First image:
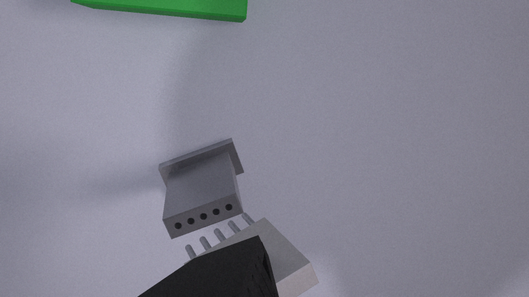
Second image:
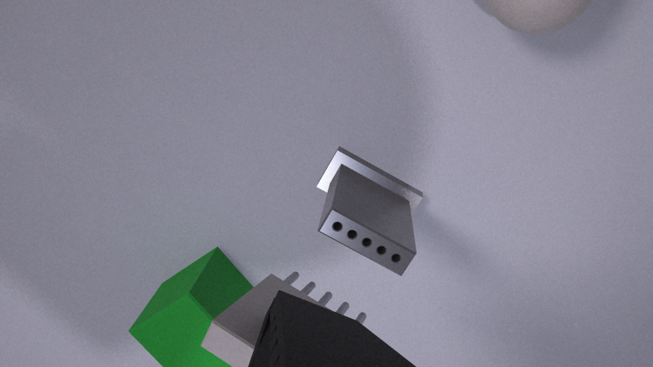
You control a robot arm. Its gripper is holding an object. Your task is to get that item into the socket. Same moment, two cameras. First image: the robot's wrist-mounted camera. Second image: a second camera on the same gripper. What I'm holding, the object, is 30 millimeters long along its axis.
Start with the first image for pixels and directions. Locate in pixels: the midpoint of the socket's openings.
(203, 216)
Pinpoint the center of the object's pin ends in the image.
(216, 231)
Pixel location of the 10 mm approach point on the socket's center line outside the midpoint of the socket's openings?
(204, 235)
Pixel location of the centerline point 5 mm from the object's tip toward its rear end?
(223, 240)
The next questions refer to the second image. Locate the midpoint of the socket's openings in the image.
(366, 242)
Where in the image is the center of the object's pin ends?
(328, 295)
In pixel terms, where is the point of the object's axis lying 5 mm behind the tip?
(320, 304)
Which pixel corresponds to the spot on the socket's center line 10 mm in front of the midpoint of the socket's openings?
(365, 263)
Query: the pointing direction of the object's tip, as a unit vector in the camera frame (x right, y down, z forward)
[0.29, -0.16, 0.94]
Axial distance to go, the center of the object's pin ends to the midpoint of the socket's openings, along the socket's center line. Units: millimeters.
19.7 mm
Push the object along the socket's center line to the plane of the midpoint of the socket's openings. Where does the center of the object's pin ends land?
(336, 250)
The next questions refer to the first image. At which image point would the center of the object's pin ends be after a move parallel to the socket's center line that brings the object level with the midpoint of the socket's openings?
(213, 194)
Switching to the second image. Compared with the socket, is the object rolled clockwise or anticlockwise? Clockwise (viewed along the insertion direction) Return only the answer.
Anticlockwise
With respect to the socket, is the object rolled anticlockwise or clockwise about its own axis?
Anticlockwise
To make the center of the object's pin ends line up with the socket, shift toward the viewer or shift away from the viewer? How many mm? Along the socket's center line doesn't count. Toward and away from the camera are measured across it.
Toward, 2.6 mm
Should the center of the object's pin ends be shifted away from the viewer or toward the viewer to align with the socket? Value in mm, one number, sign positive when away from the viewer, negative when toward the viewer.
-2.6
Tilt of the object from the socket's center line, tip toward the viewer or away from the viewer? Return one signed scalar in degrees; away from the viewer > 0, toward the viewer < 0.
7
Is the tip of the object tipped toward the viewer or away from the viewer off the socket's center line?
Away
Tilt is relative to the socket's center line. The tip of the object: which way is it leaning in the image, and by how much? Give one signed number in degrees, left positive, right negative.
-13°
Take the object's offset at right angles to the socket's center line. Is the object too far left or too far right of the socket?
left
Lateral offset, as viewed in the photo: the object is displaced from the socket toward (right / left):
Left
